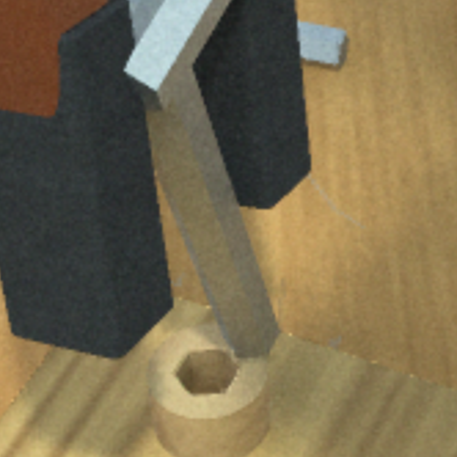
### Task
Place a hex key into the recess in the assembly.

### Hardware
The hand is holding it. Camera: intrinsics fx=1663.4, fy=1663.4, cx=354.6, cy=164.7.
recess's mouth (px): (207, 370)
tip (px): (252, 336)
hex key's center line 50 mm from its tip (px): (164, 100)
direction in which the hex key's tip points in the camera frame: [0.10, 0.50, 0.86]
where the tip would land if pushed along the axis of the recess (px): (253, 352)

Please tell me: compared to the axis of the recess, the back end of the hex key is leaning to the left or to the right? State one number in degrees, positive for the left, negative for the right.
7

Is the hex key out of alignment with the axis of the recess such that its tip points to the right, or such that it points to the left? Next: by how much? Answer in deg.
right, 7°

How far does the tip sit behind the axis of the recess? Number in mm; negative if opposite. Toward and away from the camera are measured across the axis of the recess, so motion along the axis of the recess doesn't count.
1.8

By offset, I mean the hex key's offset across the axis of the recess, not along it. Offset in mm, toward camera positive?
-1.8 mm

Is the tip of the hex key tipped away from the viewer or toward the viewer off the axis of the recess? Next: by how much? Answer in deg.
away, 15°
